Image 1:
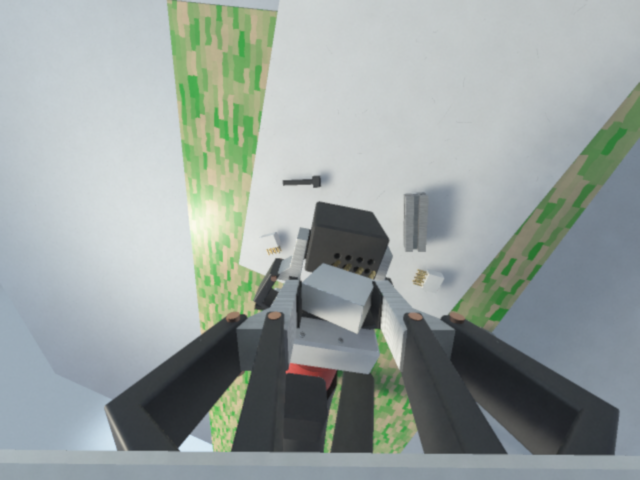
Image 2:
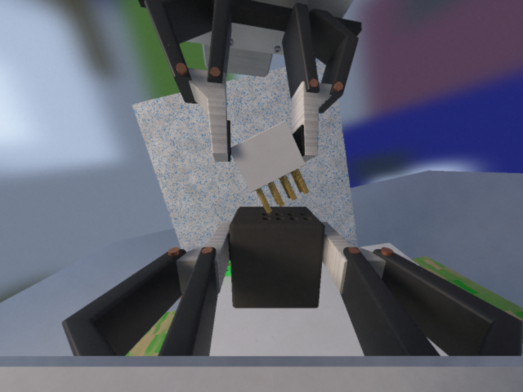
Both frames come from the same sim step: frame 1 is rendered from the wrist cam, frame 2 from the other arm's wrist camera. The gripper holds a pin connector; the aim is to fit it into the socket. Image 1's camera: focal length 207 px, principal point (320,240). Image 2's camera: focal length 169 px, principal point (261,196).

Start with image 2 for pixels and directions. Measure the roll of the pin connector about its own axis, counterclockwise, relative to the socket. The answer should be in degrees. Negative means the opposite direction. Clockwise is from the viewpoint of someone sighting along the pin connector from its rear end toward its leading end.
7
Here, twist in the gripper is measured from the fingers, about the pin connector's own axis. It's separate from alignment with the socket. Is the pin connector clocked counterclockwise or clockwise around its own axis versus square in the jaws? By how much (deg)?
6° clockwise
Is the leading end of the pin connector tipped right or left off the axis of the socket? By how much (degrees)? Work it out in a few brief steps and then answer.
Leading end at (286,201)
30 mm back along its center line: (264,155)
If it were straight, that would be at (288,149)
The difference has a component of 23.6 px left
At about 1.77 px/mm, that's 23.6 / 1.77 = 13.3 mm
Its rear end leans asin(13.3 / 30) = 26° that way, so its leading end points right
Answer: 26° right
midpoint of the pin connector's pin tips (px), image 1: (354,272)
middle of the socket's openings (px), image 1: (352,263)
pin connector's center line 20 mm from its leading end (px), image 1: (343,287)
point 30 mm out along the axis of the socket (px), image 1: (358,292)
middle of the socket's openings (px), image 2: (286,216)
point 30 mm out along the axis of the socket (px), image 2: (287,166)
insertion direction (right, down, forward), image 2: [0.00, 0.98, 0.20]
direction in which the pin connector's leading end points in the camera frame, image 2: [0.45, 0.88, 0.15]
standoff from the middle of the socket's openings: 9.7 mm
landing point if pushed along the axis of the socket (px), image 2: (286,216)
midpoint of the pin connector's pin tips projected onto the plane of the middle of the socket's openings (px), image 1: (352,264)
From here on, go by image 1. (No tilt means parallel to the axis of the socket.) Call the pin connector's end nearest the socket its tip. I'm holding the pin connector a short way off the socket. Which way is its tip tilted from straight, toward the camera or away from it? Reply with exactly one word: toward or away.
away
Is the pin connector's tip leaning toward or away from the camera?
It's leaning away from the camera.
